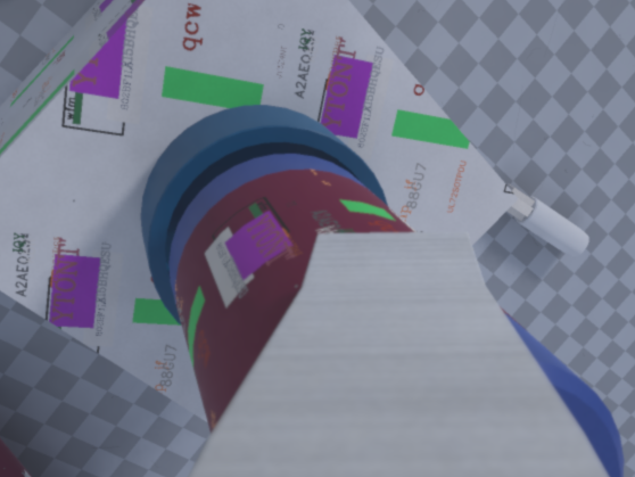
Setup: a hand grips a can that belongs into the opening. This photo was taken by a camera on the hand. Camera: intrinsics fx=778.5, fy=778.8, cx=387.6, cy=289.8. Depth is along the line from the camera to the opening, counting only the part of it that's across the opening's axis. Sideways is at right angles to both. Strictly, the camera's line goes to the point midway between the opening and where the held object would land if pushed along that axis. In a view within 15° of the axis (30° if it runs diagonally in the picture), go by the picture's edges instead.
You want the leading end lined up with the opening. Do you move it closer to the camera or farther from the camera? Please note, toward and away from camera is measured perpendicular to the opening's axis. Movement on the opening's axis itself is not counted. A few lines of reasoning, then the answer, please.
Leading end at [282, 260], opening at [276, 247]
Gap along the axis ≈ 11.5 mm
Pushed straight in, it lands at [272, 244]
Its miss has a component of 5.0 px closer to the camera
Scale that way ≈ 3.32 px/mm
Offset = 5.0 / 3.32 = 1.5 mm
So: farther
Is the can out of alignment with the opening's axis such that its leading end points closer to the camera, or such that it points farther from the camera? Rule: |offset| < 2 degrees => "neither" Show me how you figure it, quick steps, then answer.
If it were straight, the can would be seen about 26° from end-on
It's seen about 25° from end-on
Its rear end leans 26 - 25 = 1° closer to the camera, so its leading end points farther from the camera
So: neither
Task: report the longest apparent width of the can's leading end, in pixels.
206 px
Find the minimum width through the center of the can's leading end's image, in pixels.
186 px
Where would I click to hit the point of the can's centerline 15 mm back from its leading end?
[296, 282]
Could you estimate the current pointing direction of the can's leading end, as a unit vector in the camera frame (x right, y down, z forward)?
[-0.34, -0.40, 0.85]
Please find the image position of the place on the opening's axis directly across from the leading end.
[286, 263]
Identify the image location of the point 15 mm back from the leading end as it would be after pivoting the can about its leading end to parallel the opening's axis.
[296, 283]
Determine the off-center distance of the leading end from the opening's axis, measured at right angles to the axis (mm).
1.5 mm
